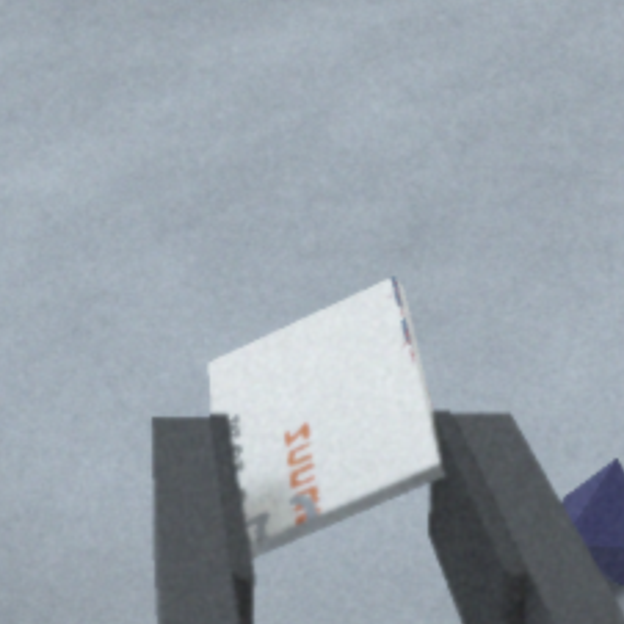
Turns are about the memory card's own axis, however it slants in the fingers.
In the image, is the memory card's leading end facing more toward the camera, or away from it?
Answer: Away
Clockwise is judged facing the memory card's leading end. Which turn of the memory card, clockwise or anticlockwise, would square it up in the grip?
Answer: Anticlockwise
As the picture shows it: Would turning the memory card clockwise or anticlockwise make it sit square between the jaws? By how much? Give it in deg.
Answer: Clockwise, 29.9 deg
